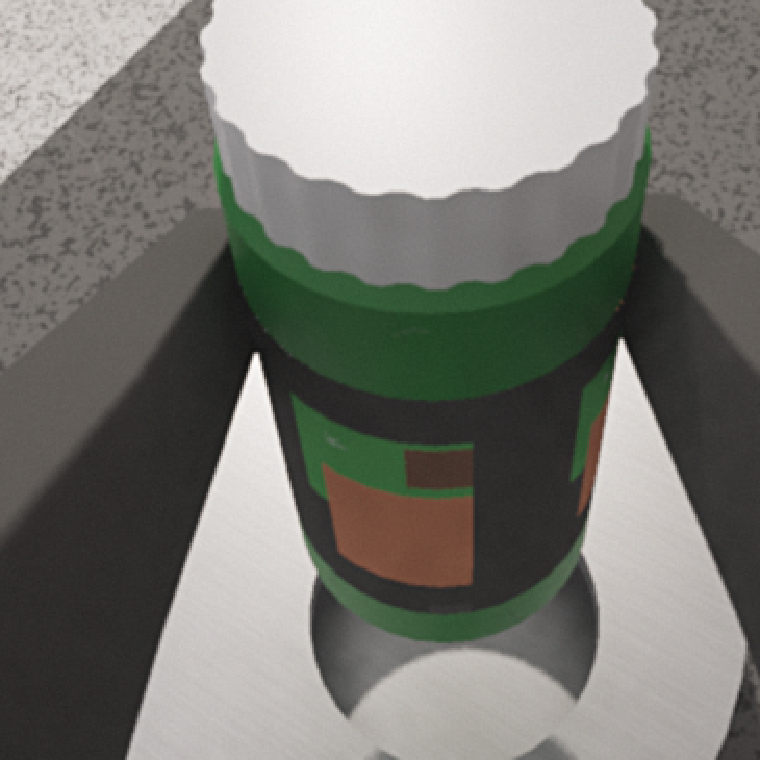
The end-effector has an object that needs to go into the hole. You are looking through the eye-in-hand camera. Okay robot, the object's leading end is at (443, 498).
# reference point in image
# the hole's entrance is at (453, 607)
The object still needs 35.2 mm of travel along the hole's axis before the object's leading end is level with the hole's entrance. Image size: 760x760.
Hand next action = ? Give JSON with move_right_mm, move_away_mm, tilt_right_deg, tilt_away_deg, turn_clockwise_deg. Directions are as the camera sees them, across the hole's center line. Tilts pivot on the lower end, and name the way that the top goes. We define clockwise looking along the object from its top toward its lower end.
{"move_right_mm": 1.1, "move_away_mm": -2.7, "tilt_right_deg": 0, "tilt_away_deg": 0, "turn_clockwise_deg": 0}
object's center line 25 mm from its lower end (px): (440, 412)
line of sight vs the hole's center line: 21°
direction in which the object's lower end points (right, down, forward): [0.04, 0.71, 0.71]
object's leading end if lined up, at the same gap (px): (451, 515)
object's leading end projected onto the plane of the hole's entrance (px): (446, 591)
